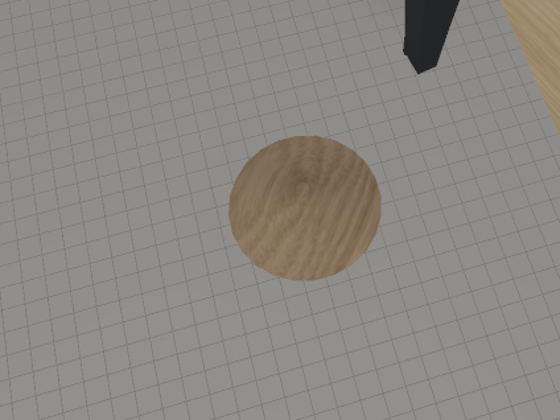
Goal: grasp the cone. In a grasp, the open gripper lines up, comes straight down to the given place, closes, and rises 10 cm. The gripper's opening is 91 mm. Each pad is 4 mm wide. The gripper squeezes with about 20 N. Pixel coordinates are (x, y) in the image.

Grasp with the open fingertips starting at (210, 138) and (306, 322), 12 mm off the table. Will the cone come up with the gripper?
No
